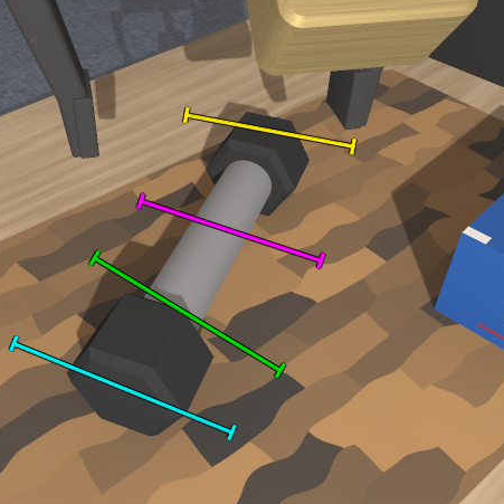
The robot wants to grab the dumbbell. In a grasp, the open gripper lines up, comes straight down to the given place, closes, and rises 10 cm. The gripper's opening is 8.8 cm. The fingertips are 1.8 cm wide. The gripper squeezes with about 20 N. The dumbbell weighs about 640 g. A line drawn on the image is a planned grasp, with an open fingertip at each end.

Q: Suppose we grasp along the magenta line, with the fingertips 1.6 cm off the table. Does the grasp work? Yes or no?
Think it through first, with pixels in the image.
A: Open fingertips: (140, 201) and (320, 260)
Way in: clear.
The fingers overlap it by 1.5 cm from their tips.
Width at the pads: 2.5 cm
Once gripped, the pads press on it head-on.
Weight: about 640 g
Center of mass: (208, 248), 1.8 cm horizontally from the middle of where it's gripped
The pads can hold that.
Answer: Yes
